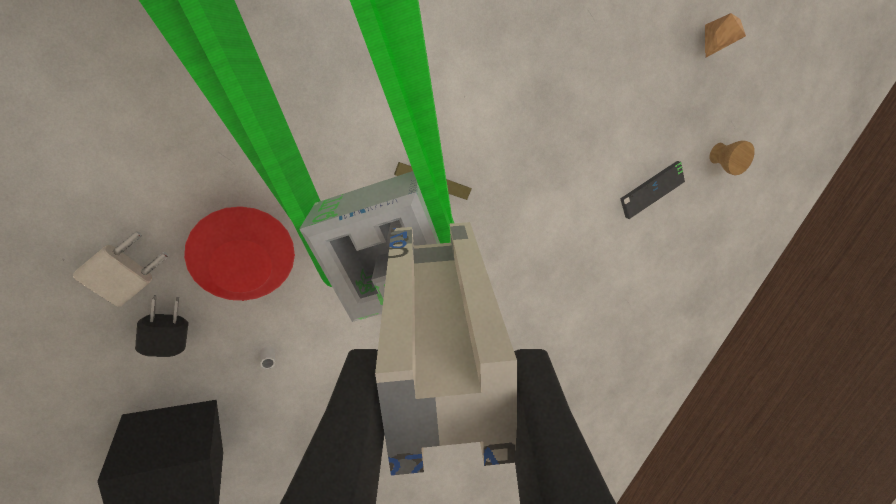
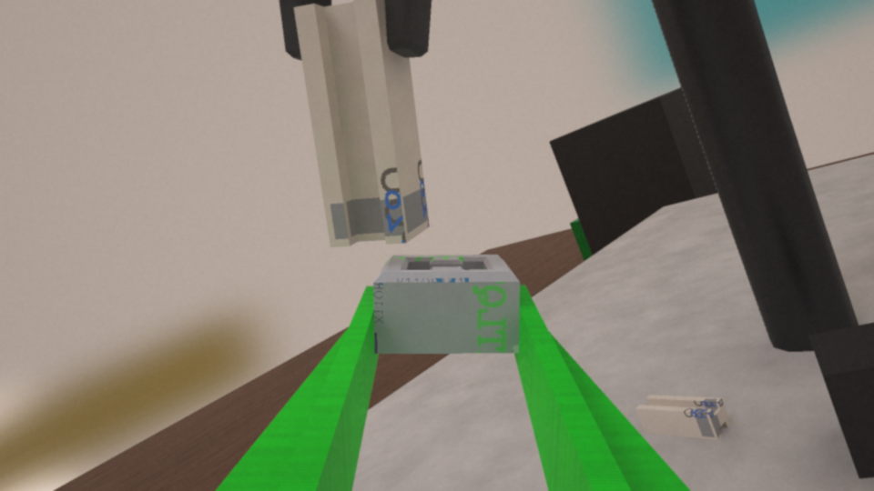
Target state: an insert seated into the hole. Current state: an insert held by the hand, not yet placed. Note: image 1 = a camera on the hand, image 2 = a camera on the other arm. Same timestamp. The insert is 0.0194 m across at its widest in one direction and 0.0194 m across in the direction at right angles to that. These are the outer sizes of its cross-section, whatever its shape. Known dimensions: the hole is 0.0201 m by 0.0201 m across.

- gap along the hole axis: 6.8 mm
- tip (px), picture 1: [433, 260]

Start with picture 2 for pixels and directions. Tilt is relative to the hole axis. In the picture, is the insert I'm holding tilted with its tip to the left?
No

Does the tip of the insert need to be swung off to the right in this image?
No.

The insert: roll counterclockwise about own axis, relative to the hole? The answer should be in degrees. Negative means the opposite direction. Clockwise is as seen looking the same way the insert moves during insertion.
-16
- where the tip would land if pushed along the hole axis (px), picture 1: [434, 247]
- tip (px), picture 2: [381, 236]
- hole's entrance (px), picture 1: [378, 263]
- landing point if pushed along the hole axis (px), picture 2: [382, 263]
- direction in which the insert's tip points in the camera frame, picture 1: [-0.07, -0.40, 0.91]
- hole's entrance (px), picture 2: [446, 263]

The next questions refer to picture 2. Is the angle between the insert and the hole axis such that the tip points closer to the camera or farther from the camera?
farther

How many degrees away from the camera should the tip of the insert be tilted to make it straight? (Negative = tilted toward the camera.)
-5°

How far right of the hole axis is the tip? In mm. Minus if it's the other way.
-16.2

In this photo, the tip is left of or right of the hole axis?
left
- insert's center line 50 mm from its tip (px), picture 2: [354, 29]

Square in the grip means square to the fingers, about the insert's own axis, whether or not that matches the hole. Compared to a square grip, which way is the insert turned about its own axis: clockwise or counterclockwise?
counterclockwise
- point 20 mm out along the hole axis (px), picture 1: [367, 308]

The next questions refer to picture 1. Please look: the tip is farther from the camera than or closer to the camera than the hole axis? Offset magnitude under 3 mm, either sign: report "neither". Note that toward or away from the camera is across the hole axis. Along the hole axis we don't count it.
closer

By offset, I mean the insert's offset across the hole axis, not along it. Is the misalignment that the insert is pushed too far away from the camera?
No
